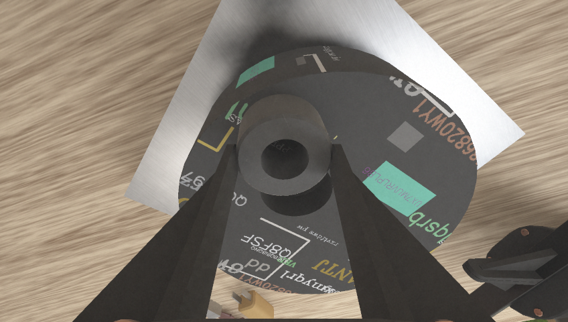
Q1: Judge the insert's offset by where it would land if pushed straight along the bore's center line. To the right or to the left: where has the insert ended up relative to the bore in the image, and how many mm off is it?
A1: To the left, 4.2 mm
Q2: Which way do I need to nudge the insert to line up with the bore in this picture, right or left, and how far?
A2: Right, 4.2 mm
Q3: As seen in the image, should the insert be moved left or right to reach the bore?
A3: Right
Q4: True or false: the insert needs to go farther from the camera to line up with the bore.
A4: True
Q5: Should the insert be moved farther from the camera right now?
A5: Yes
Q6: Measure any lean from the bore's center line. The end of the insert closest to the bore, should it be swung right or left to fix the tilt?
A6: It should be swung right.
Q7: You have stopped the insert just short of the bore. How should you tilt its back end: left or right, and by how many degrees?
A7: Left, 2°
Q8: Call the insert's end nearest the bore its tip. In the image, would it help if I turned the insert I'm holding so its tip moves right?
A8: Yes
